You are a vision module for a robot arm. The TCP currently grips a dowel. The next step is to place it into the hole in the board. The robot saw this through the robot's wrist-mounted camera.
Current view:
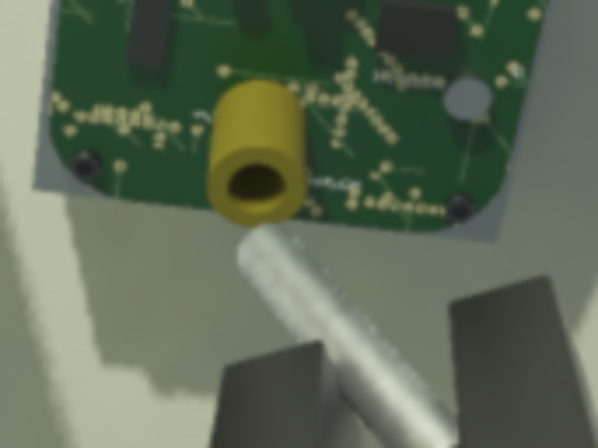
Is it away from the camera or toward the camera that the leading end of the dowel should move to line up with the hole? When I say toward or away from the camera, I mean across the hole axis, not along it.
Away
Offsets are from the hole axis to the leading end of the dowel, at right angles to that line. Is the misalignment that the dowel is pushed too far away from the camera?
No
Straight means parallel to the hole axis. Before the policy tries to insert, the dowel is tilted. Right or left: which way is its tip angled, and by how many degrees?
Left, 25.7 degrees
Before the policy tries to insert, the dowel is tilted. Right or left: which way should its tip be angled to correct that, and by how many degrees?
Right, 25.7 degrees
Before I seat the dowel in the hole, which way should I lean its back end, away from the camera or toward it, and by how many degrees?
Away from the camera, by 4.5 degrees.
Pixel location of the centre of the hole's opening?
(256, 188)
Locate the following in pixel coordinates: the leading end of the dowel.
(265, 251)
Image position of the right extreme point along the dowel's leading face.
(293, 245)
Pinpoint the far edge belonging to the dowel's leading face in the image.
(265, 277)
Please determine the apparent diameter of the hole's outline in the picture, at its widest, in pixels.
59 px
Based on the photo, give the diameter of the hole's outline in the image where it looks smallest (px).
49 px
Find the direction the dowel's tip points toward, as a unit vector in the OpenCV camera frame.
[-0.49, -0.33, 0.81]
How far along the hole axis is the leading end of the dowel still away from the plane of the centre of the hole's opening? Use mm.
23 mm
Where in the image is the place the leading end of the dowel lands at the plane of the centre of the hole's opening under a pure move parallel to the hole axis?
(270, 133)
